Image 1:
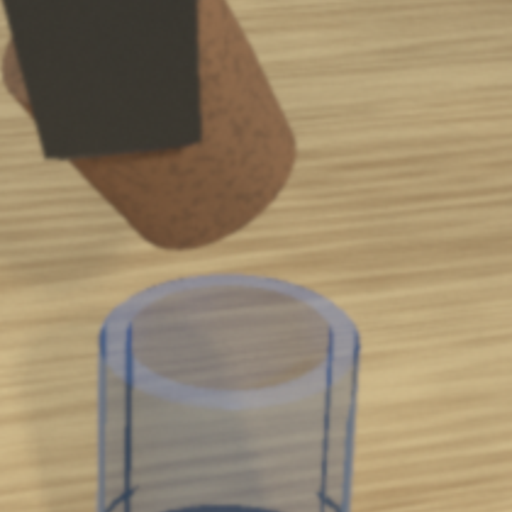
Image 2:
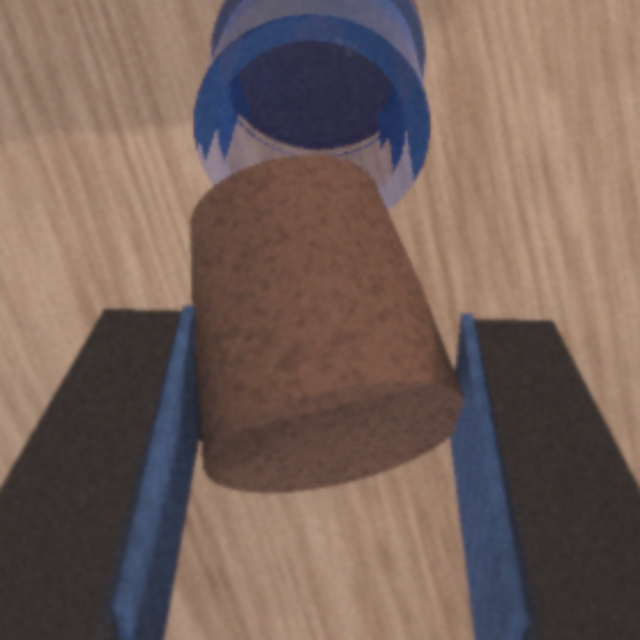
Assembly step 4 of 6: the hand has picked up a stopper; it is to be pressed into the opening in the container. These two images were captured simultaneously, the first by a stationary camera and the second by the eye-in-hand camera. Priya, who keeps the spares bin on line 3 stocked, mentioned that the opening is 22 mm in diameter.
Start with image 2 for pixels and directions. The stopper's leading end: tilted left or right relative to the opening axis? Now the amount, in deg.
left, 16°
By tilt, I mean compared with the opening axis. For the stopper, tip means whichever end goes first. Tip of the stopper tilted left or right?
Left
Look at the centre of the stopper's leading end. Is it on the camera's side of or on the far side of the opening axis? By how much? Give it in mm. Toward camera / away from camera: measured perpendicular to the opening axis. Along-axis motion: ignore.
far side, 2.3 mm
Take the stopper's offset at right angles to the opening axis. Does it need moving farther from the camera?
No.
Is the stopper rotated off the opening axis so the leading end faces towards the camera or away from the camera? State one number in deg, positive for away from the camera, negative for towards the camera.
-29
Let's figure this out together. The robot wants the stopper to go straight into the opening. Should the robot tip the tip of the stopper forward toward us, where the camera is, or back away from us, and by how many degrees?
Back away from us, 29 degrees.
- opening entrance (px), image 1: (230, 335)
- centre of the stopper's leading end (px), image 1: (214, 179)
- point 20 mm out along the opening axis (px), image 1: (236, 165)
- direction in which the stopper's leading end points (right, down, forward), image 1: [0.41, 0.72, 0.56]
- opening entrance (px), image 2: (311, 131)
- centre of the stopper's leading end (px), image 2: (285, 214)
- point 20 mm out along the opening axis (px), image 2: (304, 207)
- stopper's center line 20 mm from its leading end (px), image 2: (328, 402)
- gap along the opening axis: 17.3 mm
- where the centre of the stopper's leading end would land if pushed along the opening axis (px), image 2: (293, 148)
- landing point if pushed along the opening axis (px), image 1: (210, 325)
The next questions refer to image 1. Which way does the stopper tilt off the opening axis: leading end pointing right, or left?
right
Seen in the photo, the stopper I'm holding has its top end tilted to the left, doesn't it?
Yes
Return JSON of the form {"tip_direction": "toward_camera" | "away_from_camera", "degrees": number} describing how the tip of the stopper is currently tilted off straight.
{"tip_direction": "away_from_camera", "degrees": 17}
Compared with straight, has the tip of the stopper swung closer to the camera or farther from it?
farther
